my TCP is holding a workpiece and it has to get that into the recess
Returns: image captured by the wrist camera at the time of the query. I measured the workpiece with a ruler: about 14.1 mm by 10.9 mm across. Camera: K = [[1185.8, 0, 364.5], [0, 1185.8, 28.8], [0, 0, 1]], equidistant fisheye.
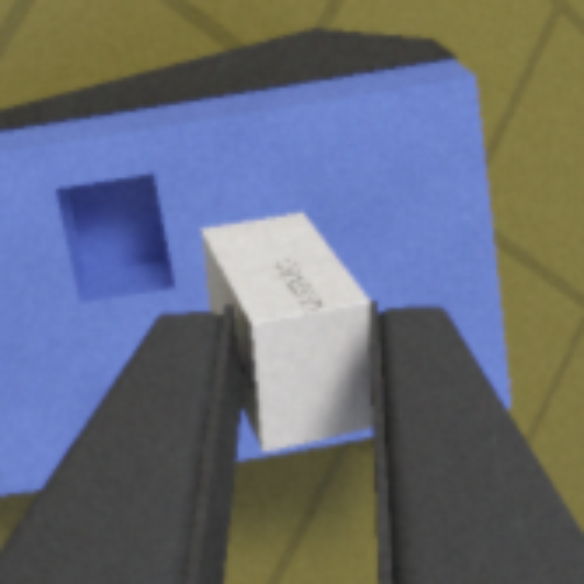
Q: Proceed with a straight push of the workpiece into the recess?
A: No. Tilt the workpiece's back end 10° left and 6° towards the camera, pivoting on its leading end. Turn it 4° counterclockwise, as seen from its back end. Move the workpiece 1.67 cm left and 0.73 cm away from the camera. Then guide it straight in.
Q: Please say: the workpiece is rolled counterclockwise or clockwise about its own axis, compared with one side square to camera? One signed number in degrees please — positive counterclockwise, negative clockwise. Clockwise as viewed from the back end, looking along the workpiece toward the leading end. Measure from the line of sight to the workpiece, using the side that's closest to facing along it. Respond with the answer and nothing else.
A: -23
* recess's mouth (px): [116, 239]
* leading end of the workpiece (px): [256, 280]
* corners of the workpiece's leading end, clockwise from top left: [201, 229], [302, 212], [309, 328], [212, 346]
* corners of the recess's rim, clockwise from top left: [55, 188], [154, 173], [175, 288], [79, 303]
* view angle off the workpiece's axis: 30°
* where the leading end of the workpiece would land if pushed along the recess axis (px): [237, 187]
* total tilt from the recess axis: 12°
